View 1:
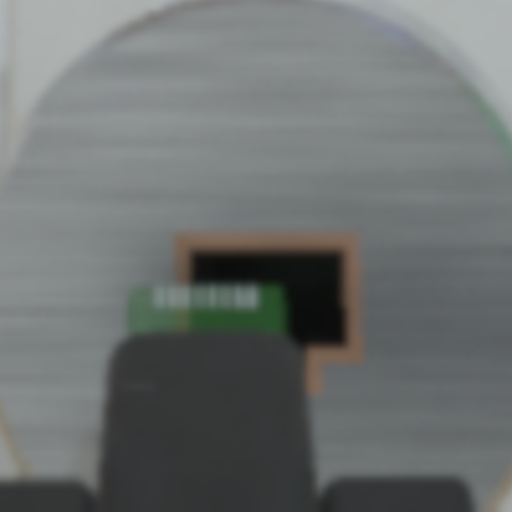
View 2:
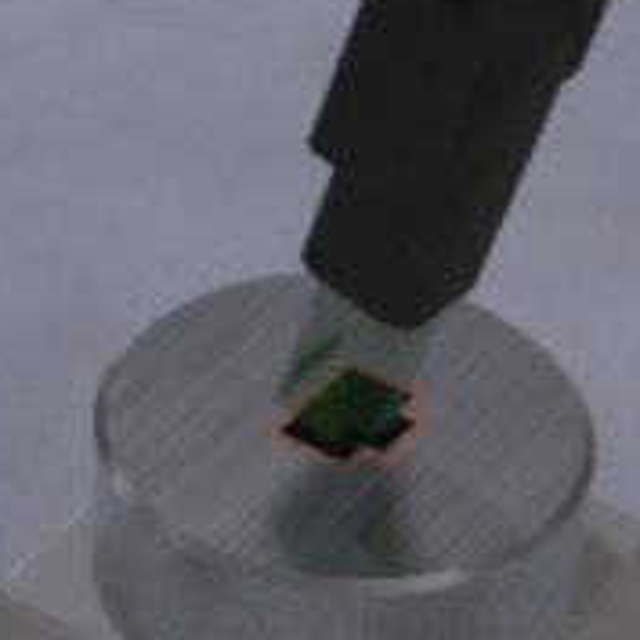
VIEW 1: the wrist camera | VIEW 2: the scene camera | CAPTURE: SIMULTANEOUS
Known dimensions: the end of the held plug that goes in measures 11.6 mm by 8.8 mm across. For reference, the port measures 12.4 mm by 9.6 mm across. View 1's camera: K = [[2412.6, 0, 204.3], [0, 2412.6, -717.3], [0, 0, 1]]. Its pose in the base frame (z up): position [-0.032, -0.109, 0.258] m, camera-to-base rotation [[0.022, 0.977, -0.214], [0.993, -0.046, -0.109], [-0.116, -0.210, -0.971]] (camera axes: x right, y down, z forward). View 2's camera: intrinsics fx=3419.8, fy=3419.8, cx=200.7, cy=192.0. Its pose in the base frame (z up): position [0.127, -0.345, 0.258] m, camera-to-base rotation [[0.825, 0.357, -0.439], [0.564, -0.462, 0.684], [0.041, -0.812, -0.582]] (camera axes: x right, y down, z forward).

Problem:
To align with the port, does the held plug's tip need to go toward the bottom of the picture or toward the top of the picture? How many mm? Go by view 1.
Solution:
up, 1 mm
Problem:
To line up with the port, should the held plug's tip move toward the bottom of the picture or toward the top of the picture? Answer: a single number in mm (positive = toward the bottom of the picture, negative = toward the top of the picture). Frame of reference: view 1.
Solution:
-1
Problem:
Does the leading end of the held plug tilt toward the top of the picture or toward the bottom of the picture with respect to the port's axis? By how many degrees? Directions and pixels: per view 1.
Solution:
up, 12 deg
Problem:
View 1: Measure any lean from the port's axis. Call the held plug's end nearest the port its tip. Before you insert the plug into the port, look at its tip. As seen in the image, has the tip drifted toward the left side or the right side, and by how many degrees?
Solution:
The left side, 7 degrees
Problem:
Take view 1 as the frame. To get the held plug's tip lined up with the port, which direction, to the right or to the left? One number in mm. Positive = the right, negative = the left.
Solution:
4
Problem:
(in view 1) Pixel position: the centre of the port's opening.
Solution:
[268, 297]
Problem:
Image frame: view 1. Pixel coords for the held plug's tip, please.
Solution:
[206, 328]
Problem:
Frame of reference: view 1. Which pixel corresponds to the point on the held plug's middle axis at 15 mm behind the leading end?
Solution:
[206, 420]
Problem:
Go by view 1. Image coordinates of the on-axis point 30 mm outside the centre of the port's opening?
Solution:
[227, 387]
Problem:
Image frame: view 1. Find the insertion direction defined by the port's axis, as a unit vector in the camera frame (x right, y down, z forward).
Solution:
[0.12, 0.21, 0.97]
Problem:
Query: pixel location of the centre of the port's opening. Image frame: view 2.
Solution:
[346, 414]
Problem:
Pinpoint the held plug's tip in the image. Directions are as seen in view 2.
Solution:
[336, 396]
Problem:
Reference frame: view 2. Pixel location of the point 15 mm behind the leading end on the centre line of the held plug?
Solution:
[386, 272]
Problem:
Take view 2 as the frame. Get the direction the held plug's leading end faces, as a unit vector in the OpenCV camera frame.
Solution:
[-0.28, 0.76, 0.58]
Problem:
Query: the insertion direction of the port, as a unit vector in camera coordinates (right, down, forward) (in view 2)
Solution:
[-0.04, 0.81, 0.58]
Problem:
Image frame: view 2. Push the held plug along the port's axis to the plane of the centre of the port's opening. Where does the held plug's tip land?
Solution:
[332, 442]
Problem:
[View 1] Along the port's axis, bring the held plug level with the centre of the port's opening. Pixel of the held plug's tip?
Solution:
[214, 313]
